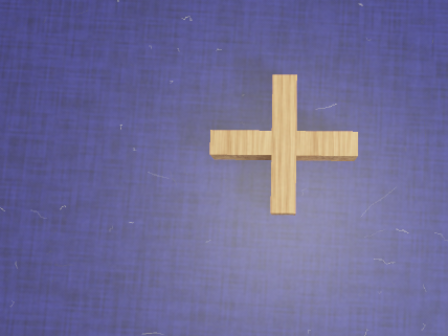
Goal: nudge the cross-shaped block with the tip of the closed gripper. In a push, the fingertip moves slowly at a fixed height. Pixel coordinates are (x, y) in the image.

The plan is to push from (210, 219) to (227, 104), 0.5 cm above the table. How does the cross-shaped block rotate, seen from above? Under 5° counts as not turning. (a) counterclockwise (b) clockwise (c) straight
b

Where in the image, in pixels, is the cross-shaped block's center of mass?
(284, 146)

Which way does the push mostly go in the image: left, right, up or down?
up
